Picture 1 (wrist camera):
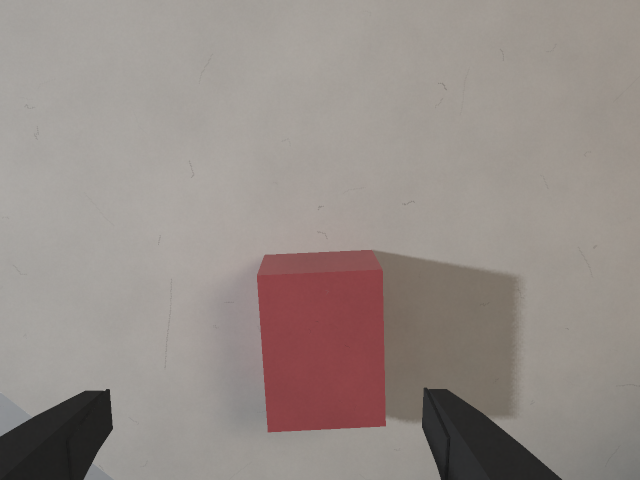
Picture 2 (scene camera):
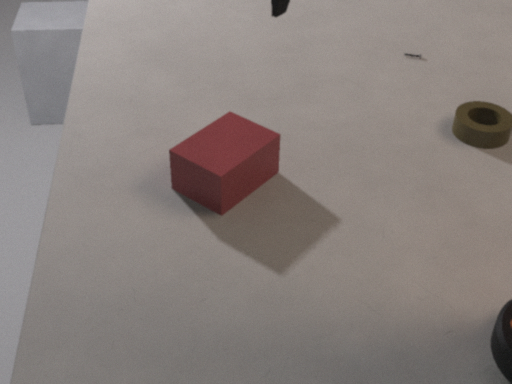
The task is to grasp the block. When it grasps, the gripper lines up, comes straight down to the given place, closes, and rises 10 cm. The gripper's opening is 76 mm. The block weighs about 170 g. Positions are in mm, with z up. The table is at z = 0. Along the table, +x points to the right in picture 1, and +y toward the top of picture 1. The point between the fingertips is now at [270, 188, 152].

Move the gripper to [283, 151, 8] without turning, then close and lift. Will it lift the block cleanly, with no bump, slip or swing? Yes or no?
Yes
